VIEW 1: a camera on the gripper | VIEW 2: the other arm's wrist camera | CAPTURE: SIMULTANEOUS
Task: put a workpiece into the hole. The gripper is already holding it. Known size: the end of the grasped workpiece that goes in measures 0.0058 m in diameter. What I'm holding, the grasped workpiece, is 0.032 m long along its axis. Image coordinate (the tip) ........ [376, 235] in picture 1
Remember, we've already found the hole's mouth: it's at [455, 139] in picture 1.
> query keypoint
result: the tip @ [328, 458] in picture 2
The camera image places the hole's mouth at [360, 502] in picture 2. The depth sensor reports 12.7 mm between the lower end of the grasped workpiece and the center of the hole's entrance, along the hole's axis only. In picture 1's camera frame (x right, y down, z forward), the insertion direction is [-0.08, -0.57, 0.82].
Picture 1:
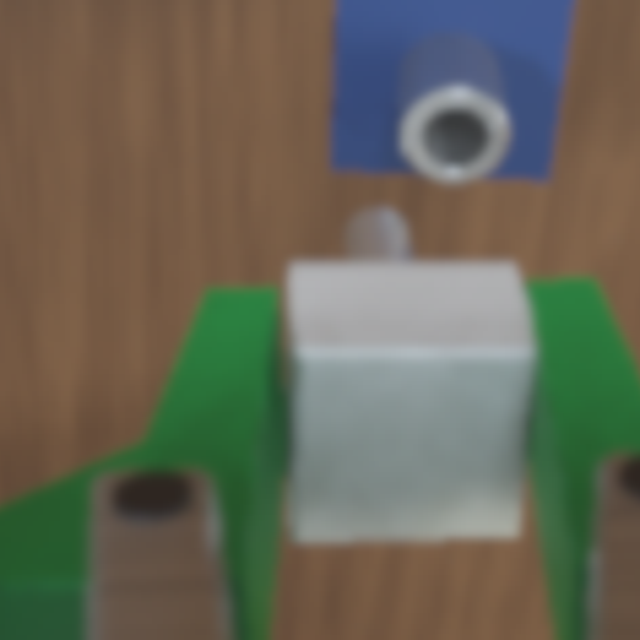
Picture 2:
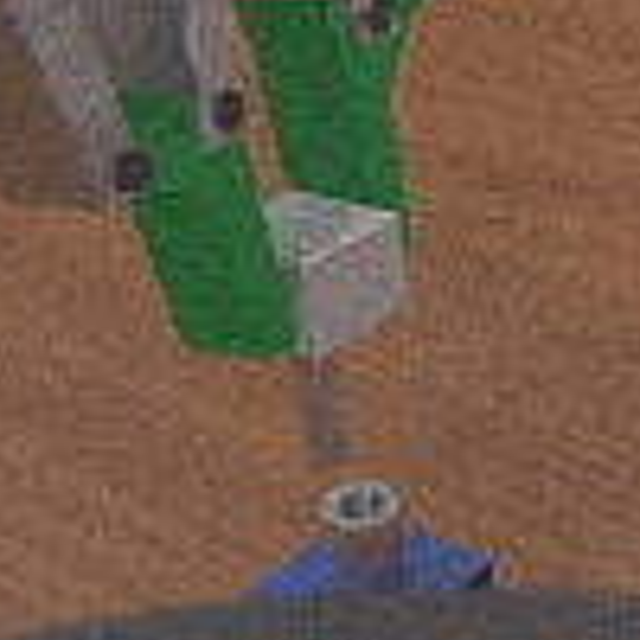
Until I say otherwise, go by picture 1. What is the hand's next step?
Tilt the workpiece's tail end 5° left and 4° away from the camera, pivoting on its tip. Move the workpiece 7.8 mm right and 2.2 mm towards the camera. Then push it straight in.
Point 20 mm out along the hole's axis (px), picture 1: [467, 256]
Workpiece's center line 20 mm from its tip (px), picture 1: [397, 360]
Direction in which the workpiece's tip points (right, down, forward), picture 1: [-0.16, -0.51, 0.84]
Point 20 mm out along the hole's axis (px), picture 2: [343, 375]
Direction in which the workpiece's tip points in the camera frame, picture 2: [0.11, 0.94, 0.32]
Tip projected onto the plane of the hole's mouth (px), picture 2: [340, 539]
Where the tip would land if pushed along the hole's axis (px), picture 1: [375, 163]
